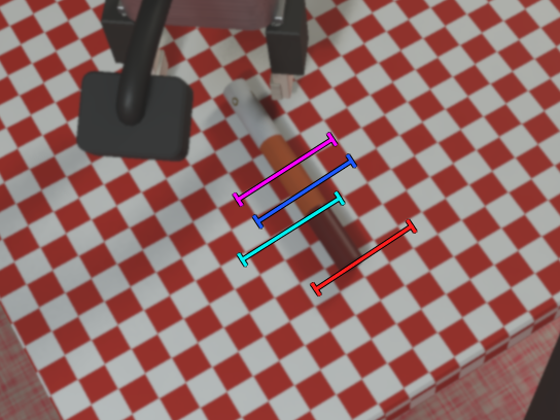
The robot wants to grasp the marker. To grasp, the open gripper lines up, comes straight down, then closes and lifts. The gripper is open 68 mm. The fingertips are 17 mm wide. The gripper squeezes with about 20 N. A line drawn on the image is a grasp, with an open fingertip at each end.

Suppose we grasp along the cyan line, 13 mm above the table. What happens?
A finger catches its edge, and pushes it aside.
